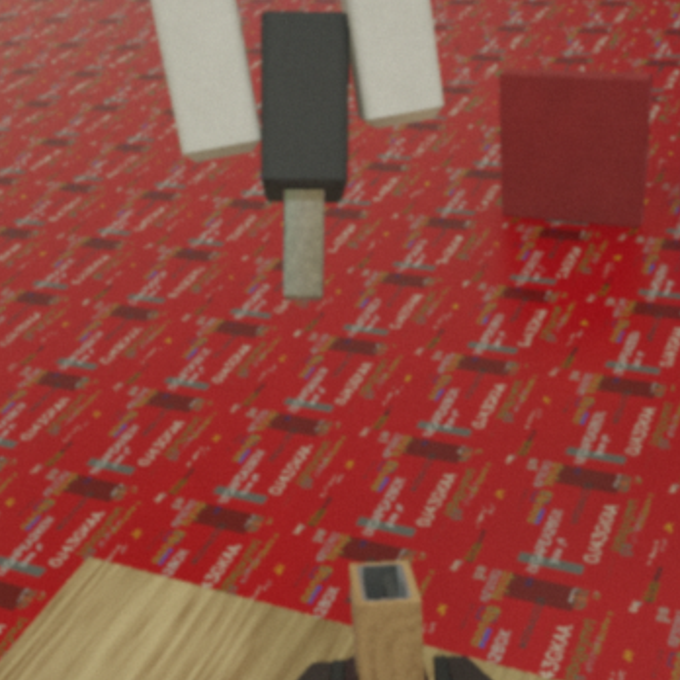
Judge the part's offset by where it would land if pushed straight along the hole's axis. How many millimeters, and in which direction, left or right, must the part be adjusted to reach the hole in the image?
8.0 mm, right
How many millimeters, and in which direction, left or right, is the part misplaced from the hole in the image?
8.0 mm, left
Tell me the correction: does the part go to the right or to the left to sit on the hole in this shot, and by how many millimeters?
To the right, 8.0 millimeters
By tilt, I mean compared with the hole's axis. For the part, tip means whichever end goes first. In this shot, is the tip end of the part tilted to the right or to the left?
It's tilted to the left.
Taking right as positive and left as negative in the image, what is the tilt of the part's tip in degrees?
-4°
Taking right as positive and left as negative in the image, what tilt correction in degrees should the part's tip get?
4°
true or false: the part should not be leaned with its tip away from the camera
false
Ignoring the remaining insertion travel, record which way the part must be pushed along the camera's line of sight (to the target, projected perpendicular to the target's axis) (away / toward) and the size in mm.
Away, 7.0 mm
